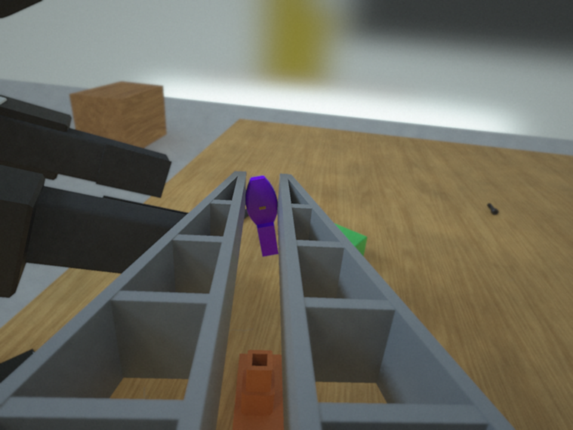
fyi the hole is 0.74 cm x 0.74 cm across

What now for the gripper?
Swing the grasped part's tail end 9° right and 18° away from the camera, pivoting on its lower end. Twist it 7° clockwise, as seen from its tail end. Move the grasped part 1.2 mm left and 1.0 mm toward the camera. Then slide it straight in.
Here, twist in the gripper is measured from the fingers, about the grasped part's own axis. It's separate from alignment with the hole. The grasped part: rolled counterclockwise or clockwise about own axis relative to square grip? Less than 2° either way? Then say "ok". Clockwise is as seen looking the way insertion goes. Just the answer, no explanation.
Counterclockwise
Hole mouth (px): [259, 359]
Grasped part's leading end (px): [269, 249]
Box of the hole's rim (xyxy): [251, 353, 267, 366]
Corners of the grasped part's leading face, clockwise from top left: [260, 245], [276, 242], [278, 254], [262, 257]
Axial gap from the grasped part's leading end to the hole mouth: 62.2 mm
